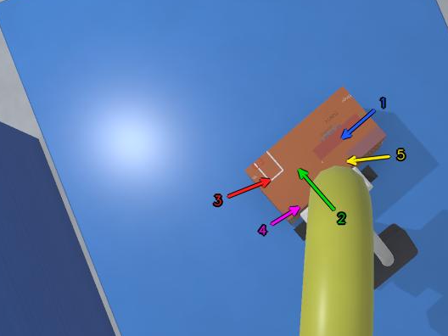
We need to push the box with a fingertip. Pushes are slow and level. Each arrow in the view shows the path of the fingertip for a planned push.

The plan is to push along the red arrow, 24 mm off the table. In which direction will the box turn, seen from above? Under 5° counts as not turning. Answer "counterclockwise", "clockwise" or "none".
none
